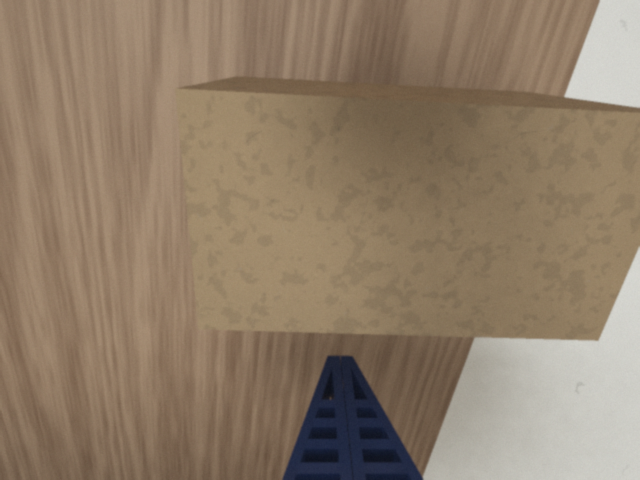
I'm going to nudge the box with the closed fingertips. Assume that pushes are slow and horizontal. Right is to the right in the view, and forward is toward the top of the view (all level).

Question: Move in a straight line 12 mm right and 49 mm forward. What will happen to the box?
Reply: It slides along with almost no turn.

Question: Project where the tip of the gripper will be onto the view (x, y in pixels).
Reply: [389, 224]
